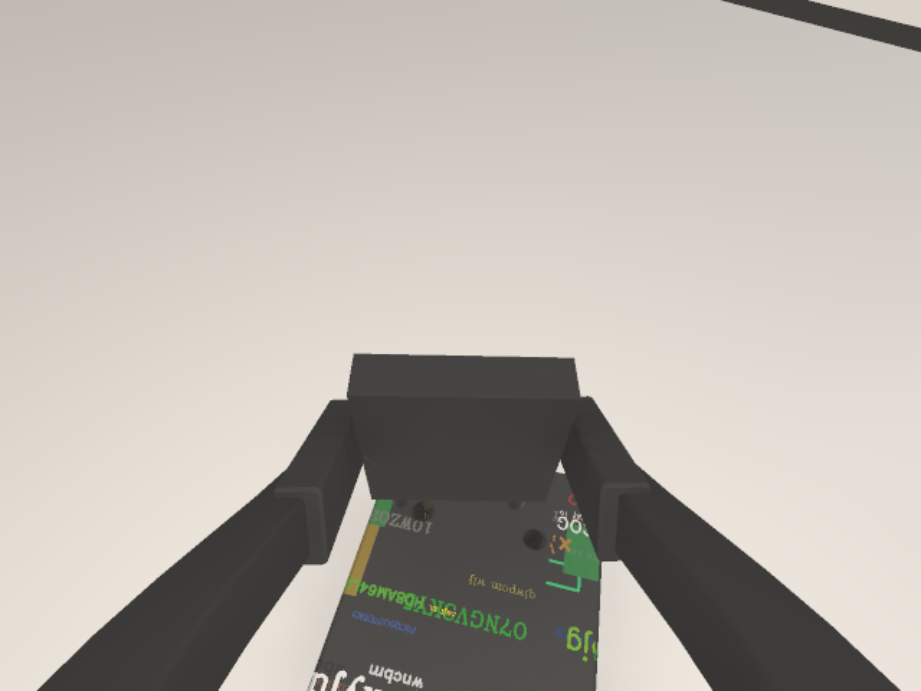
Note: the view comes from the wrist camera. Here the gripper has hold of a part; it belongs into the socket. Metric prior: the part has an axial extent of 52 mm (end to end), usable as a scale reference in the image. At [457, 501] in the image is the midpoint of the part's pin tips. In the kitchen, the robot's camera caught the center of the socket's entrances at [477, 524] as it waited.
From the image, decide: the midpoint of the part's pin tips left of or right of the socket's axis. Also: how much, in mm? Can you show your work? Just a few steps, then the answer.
Tip at [457, 501], socket at [477, 524]
Gap along the axis ≈ 2.9 mm
Pushed straight in, it lands at [457, 506]
Its miss has a component of 23.5 px left
Scale that way ≈ 4.05 px/mm
Offset = 23.5 / 4.05 = 5.8 mm
=> left, 5.8 mm
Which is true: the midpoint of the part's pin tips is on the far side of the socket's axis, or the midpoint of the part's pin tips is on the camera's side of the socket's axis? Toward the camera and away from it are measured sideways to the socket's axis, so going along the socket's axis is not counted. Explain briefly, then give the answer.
Tip at [457, 501], socket at [477, 524]
Gap along the axis ≈ 2.9 mm
Pushed straight in, it lands at [457, 506]
Its miss has a component of 12.9 px away from the camera
Scale that way ≈ 3.8 px/mm
Offset = 12.9 / 3.8 = 3.4 mm
=> far side
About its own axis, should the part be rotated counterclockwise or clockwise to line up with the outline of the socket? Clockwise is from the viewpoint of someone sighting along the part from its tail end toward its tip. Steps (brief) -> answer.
Across its tip, its midline runs from [391, 500] to [523, 502]
Matched to the socket, that would run from [394, 486] to [523, 515]
So it's rolled about 13° counterclockwise
=> clockwise
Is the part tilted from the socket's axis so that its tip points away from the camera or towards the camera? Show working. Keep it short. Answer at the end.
If it were straight, the part would be seen about 27° from end-on
It's seen about 24° from end-on
Its tail end leans 27 - 24 = 3° towards the camera, so its tip points away from the camera
=> away
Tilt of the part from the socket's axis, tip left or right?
right
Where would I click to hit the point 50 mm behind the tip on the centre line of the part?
[464, 382]
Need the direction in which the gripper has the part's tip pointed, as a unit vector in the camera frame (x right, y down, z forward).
[-0.02, 0.64, 0.77]
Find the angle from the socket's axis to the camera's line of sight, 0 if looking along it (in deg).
25°
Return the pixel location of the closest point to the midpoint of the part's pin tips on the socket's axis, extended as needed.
[478, 518]
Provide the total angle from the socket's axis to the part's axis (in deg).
4°
